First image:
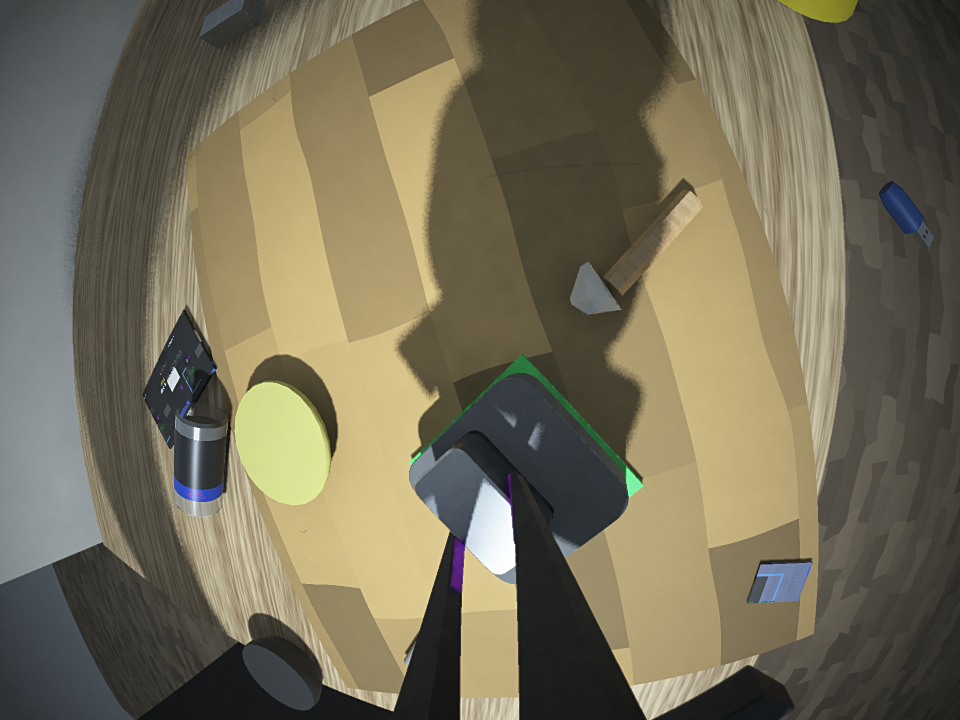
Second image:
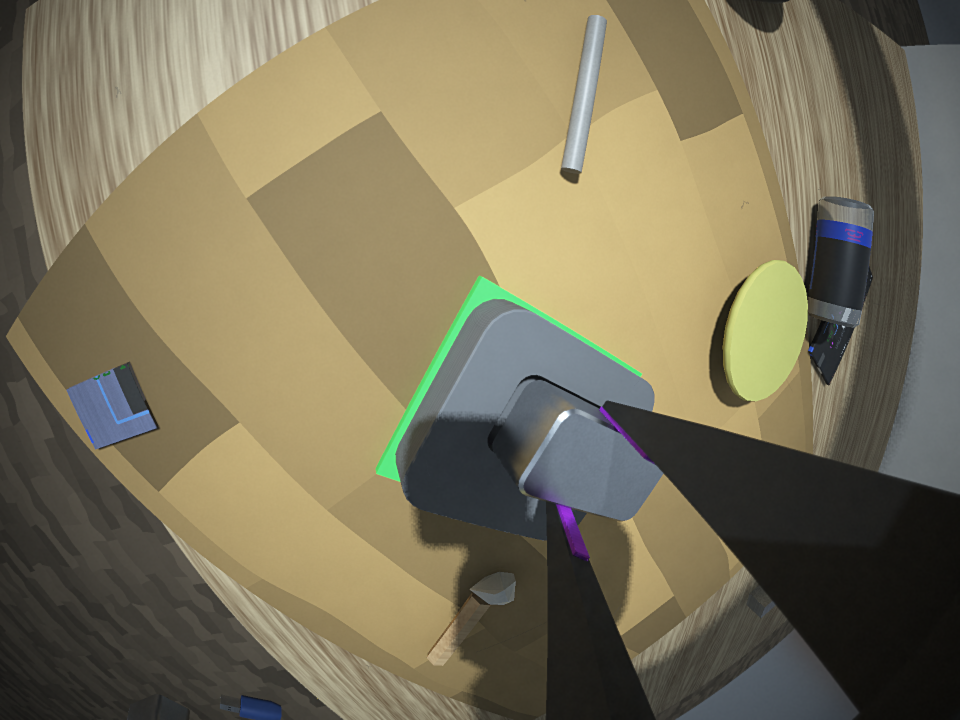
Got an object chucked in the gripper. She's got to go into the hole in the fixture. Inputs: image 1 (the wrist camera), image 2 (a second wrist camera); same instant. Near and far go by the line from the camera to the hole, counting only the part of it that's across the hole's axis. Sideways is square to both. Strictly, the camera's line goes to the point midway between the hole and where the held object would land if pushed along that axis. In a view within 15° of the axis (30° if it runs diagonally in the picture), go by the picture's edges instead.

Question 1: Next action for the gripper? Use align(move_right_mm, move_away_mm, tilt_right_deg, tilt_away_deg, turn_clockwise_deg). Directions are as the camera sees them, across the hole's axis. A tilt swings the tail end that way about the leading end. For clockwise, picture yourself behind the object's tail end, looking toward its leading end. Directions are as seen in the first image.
align(0.0, 0.0, 0, 0, 0)
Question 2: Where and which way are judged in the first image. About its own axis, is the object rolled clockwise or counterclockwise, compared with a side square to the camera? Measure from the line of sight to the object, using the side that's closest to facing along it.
clockwise
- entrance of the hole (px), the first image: (493, 490)
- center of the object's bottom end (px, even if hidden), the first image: (492, 492)
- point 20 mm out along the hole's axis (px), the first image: (481, 510)
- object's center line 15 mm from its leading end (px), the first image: (482, 507)
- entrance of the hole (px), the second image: (564, 435)
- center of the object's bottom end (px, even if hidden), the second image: (567, 438)
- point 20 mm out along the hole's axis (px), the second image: (595, 465)
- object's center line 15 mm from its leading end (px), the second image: (590, 461)
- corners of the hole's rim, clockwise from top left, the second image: (527, 369), (633, 423), (592, 486), (480, 447)
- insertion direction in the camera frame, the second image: [-0.30, -0.31, 0.90]
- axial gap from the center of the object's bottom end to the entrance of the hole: 2.4 mm
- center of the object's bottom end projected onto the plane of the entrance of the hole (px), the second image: (564, 435)
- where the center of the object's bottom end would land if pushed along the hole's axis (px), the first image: (493, 490)
